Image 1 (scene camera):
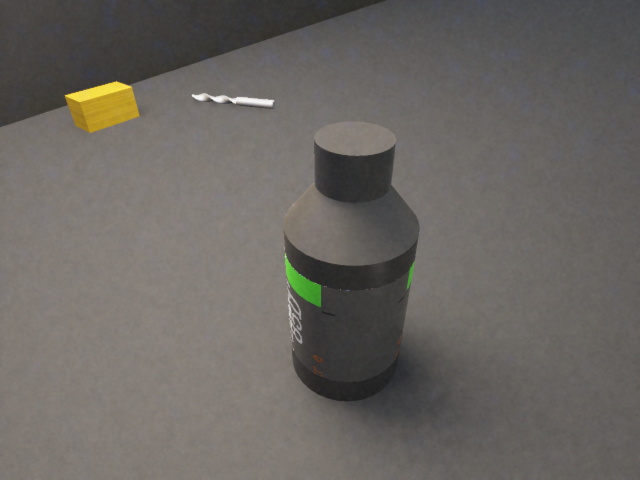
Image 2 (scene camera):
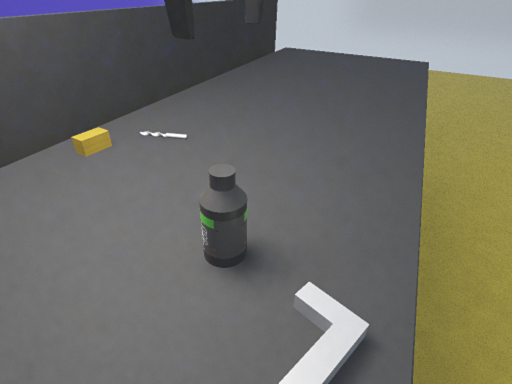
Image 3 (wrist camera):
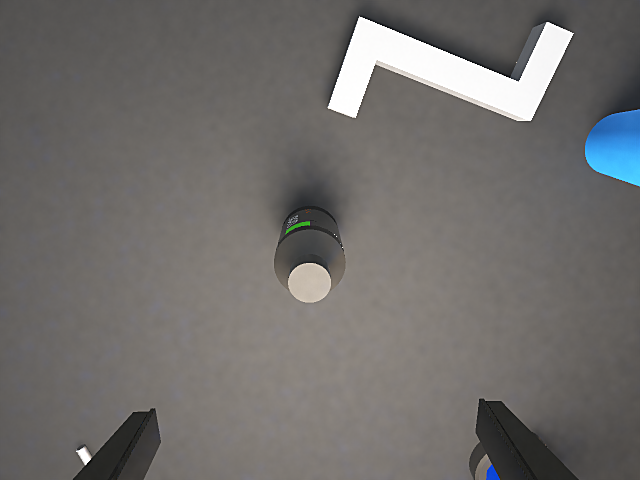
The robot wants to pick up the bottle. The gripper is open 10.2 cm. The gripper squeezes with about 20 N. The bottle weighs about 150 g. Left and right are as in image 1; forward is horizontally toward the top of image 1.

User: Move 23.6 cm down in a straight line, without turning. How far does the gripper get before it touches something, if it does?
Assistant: All the way
